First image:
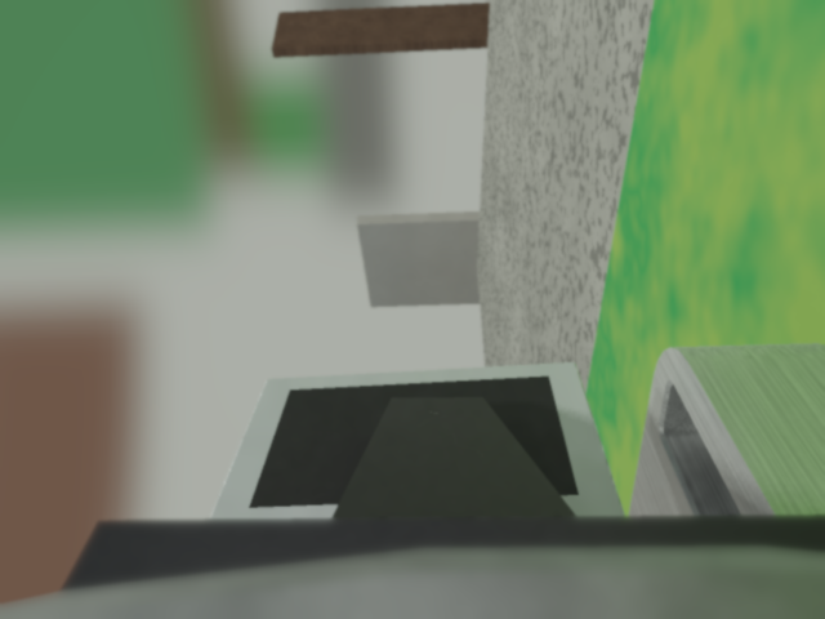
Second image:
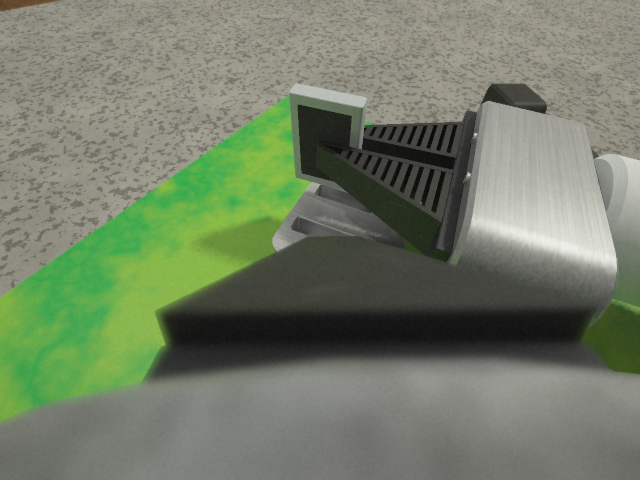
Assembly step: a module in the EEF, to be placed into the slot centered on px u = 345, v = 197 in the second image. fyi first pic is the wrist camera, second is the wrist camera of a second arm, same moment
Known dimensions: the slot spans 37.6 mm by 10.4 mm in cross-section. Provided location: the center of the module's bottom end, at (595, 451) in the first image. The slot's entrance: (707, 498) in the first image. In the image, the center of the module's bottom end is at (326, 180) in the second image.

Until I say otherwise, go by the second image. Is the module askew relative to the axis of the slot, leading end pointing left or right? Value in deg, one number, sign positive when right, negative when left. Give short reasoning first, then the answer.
Leading end at (326, 180)
50 mm back along its center line: (327, 101)
If it were straight, that would be at (331, 99)
The difference has a component of 3.5 px left
At about 2.11 px/mm, that's 3.5 / 2.11 = 1.7 mm
Its rear end leans asin(1.7 / 50) = 2° that way, so its leading end points right
Final answer: +2

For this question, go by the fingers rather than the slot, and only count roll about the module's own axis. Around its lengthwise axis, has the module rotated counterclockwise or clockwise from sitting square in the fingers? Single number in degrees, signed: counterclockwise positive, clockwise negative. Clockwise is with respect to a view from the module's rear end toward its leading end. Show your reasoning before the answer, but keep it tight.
Across its leading end, its midline runs from (297, 172) to (355, 187)
Square in the fingers, that would run from (297, 172) to (355, 188)
So it's rolled about 1° counterclockwise
Final answer: +1

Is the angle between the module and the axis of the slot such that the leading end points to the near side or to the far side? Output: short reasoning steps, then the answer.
Leading end at (326, 180)
50 mm back along its center line: (327, 101)
If it were straight, that would be at (331, 99)
The difference has a component of 2.2 px to the near side
At about 1.09 px/mm, that's 2.2 / 1.09 = 2.0 mm
Its rear end leans asin(2.0 / 50) = 2° that way, so its leading end points to the far side
Final answer: Far side

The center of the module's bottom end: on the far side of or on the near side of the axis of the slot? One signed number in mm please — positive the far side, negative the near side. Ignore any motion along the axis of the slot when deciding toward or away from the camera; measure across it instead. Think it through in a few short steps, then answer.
The second image: leading end at (326, 180), slot at (345, 197)
The first image: leading end at (595, 451), slot at (707, 498)
Let g be the gap along the axis, d the offset away from the second image's camera, and s the offset to the right in the second image
s ≈ -12.4 mm
In the second image it looks 8.8 mm out along the axis: 0.73 g + 0.69 d + 0.03 s = 8.8
In the first image it looks 14.5 mm out along the axis: 0.94 g - 0.17 d - 0.31 s = 14.5
Solving: g = 11.5 mm, d = 1.1 mm
Final answer: +1.1

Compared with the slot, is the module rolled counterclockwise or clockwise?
Counterclockwise
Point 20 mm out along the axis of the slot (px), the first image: (553, 501)
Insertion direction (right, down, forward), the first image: [1.00, -0.03, -0.04]
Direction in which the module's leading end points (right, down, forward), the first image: [1.00, -0.06, -0.08]
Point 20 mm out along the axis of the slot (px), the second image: (348, 172)
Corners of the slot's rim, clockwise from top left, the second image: (320, 183), (376, 201), (371, 213), (313, 193)
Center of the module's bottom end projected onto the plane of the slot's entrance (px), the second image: (325, 194)
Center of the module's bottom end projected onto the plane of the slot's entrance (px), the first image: (674, 449)

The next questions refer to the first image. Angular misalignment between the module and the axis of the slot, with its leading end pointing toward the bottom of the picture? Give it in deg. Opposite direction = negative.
-1

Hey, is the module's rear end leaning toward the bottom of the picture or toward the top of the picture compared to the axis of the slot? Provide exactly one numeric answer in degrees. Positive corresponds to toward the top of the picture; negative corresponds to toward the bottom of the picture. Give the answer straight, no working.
-1
